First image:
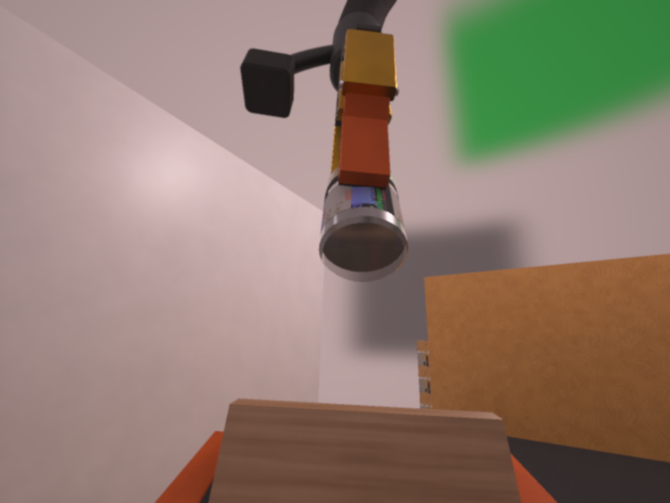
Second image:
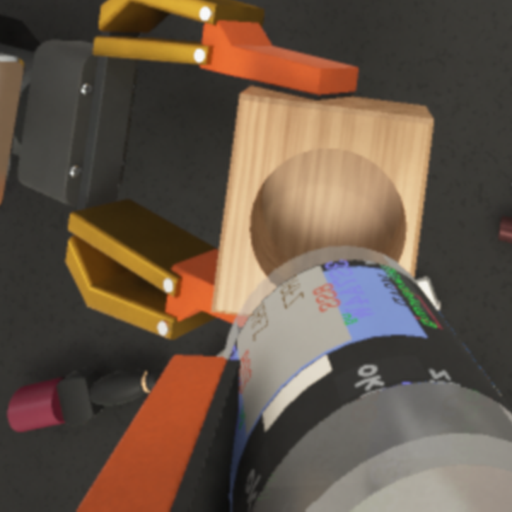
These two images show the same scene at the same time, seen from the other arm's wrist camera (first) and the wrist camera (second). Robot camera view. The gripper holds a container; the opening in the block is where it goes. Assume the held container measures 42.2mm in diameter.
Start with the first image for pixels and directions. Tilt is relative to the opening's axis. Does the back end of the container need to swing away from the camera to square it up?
No

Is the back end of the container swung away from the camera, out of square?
Yes

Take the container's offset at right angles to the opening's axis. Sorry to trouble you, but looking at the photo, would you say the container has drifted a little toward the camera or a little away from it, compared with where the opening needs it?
away
